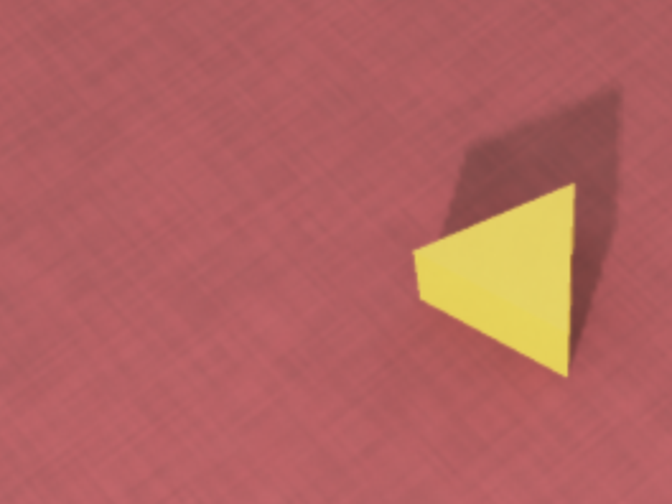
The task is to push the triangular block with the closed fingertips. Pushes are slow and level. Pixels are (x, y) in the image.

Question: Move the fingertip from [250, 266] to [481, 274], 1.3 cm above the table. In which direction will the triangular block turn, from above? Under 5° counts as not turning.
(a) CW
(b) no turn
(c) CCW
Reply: b
